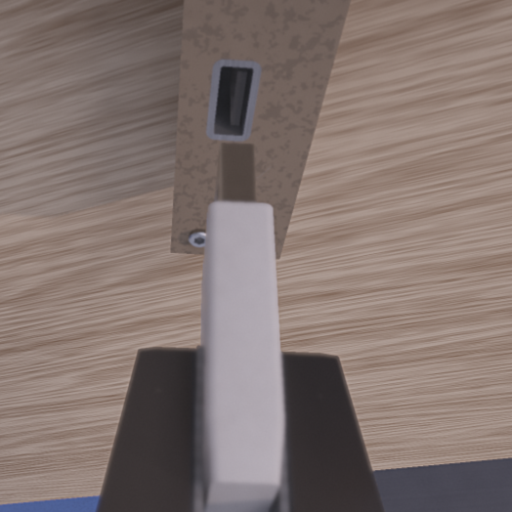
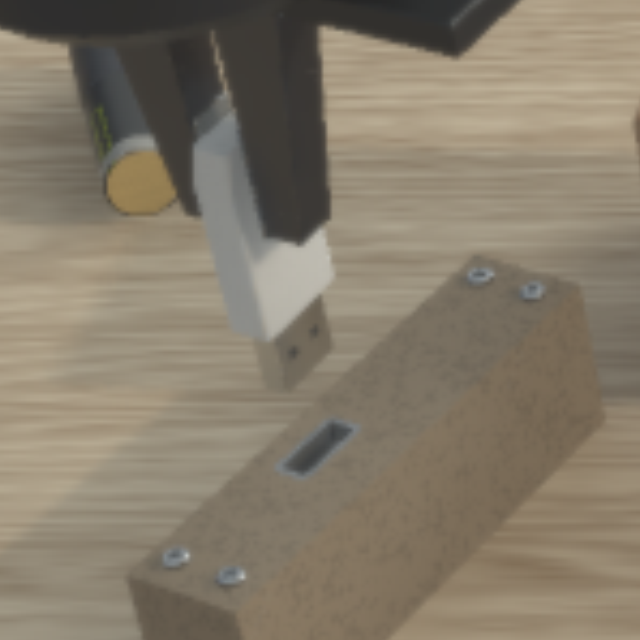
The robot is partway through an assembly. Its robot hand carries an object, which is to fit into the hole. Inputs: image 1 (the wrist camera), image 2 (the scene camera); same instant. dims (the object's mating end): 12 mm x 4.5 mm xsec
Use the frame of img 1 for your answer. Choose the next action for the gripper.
It's lined up and straight, so slide it straight in.
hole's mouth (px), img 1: (232, 102)
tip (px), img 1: (233, 175)
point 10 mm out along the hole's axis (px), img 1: (232, 149)
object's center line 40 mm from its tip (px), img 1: (237, 457)
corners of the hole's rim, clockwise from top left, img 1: (220, 65), (254, 67), (243, 135), (213, 134)
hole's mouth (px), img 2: (317, 448)
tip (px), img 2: (299, 368)
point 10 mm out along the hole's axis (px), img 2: (305, 395)
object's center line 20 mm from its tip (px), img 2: (273, 262)
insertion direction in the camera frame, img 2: [0.11, 0.86, 0.50]
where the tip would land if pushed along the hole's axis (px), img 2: (318, 448)
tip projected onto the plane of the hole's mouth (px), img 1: (232, 102)
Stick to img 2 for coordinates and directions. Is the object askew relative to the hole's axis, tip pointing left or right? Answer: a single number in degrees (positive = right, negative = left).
0.8
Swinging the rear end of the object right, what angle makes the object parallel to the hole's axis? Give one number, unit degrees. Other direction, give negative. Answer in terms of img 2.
0.8
